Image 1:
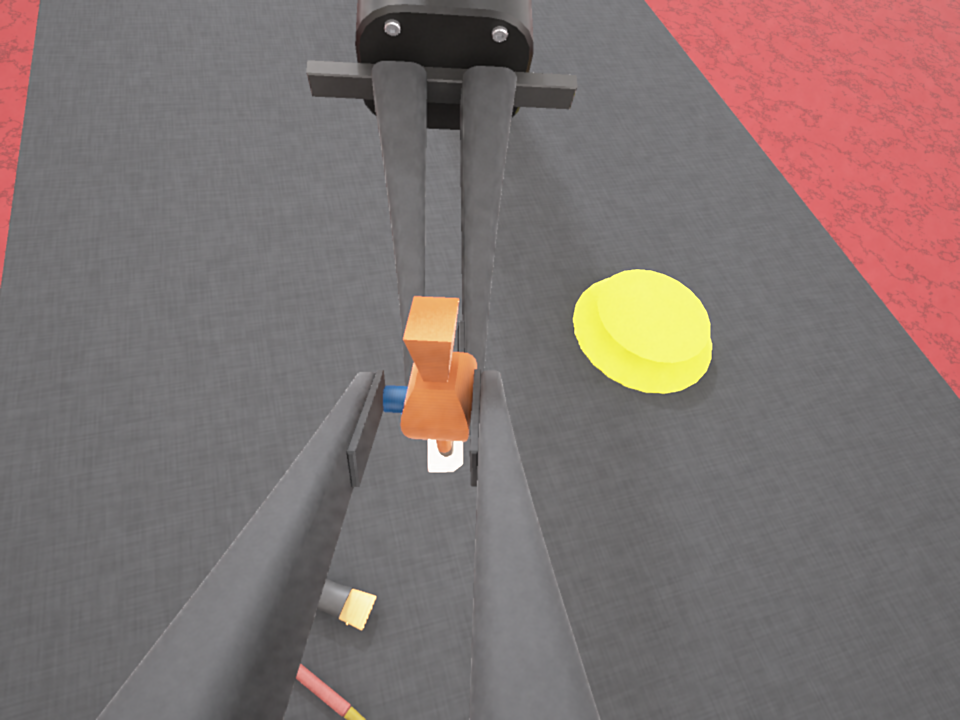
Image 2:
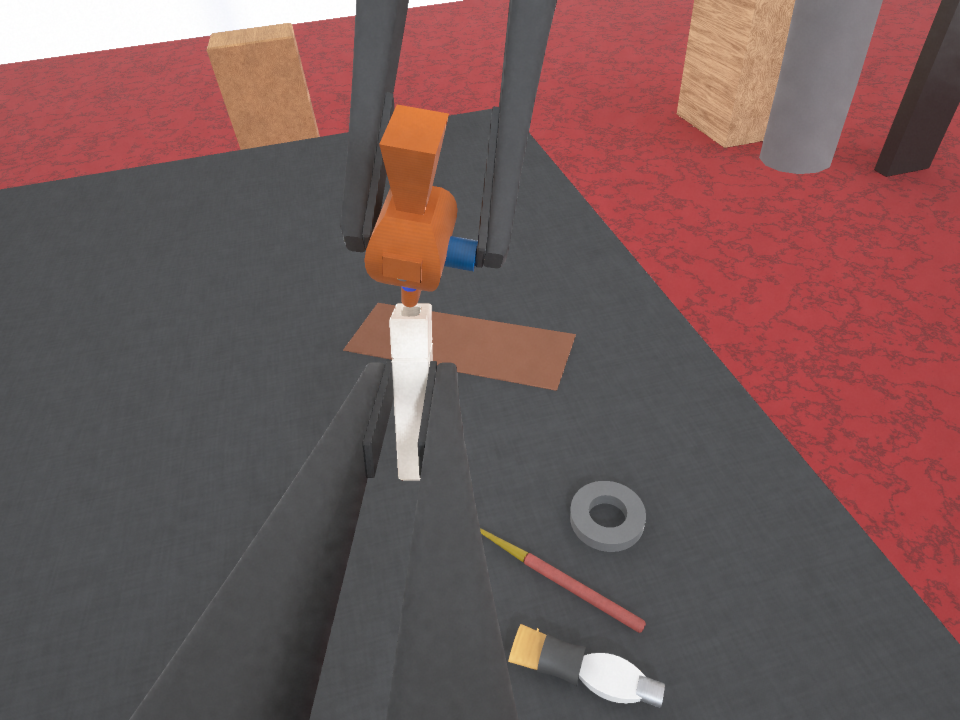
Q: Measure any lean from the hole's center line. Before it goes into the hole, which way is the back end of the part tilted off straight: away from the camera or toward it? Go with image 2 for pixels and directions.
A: The back end is tilted 31° toward the camera.

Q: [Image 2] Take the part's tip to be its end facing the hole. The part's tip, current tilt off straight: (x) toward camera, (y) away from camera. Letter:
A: y

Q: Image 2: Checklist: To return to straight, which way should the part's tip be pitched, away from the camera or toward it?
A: The tip should be pitched 31° toward the camera.

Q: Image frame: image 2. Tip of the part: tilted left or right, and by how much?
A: Left by 2°

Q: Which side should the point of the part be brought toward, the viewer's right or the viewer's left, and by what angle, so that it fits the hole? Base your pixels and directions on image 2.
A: The viewer's right, 2°

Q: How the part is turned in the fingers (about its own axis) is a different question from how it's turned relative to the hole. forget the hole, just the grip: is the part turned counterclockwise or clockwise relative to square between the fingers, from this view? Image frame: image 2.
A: clockwise

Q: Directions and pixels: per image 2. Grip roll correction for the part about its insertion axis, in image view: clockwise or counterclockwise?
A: counterclockwise

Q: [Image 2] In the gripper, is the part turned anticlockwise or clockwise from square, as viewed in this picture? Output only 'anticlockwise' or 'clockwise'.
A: clockwise

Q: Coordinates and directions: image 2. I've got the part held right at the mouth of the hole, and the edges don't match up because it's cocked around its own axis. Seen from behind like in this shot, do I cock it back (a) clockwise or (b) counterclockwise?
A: b

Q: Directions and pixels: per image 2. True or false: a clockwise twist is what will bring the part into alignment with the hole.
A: False
